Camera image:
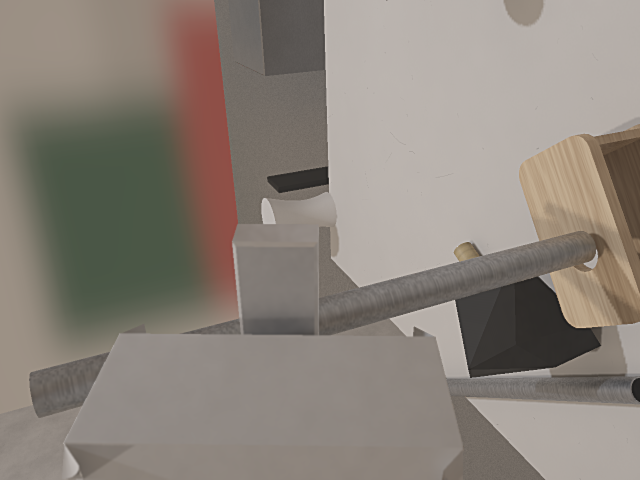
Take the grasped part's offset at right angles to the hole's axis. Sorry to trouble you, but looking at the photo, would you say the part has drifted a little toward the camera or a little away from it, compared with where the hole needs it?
toward
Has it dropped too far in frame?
No
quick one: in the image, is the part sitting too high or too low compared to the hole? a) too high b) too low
a
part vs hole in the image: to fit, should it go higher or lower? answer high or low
low
